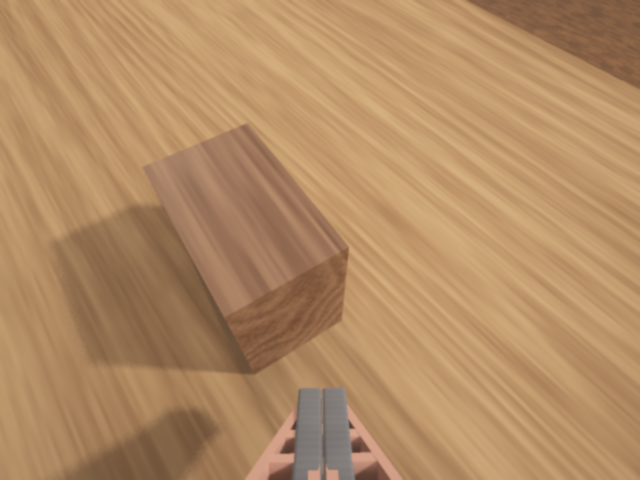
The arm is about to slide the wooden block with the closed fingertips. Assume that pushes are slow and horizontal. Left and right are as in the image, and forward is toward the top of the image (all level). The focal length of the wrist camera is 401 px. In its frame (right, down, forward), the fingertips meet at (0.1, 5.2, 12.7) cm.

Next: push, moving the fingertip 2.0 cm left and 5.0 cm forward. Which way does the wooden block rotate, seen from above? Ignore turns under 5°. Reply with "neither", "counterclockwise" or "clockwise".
neither
